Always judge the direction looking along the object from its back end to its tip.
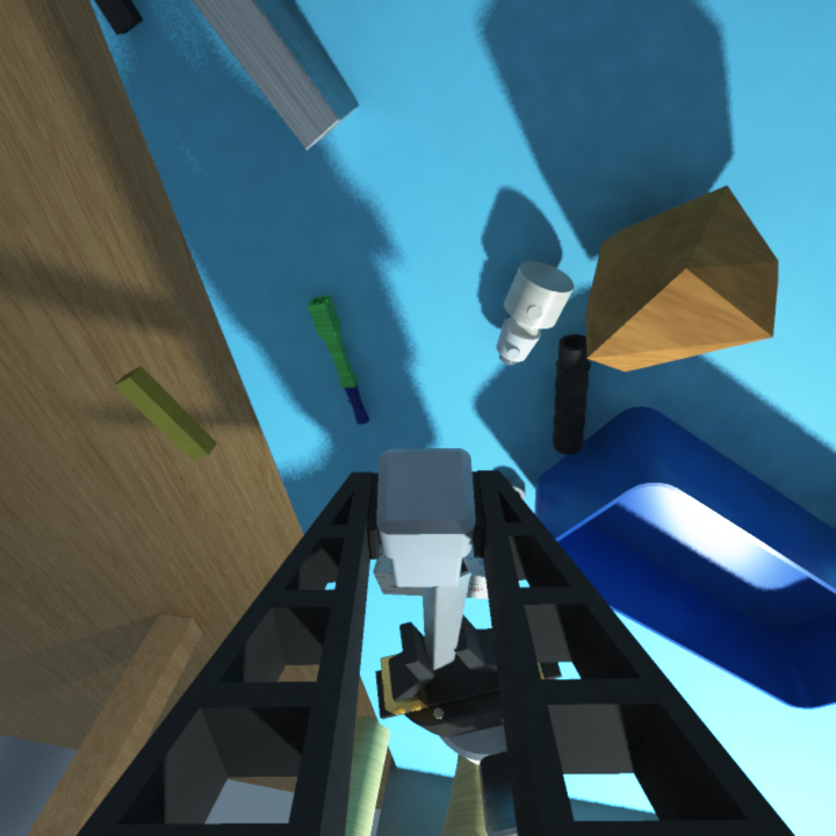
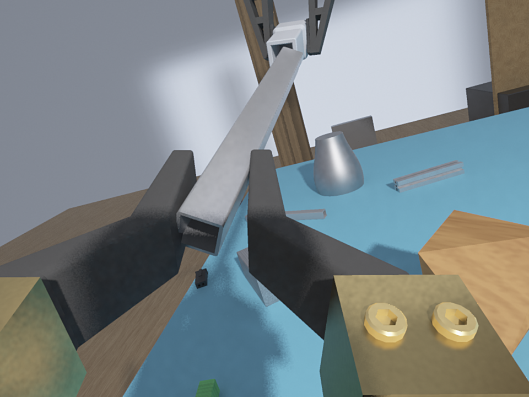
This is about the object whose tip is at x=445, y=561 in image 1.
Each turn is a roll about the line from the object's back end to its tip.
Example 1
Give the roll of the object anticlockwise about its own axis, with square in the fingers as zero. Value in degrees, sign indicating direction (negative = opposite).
-12.7
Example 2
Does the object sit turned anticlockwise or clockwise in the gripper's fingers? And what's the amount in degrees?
clockwise, 12.7°
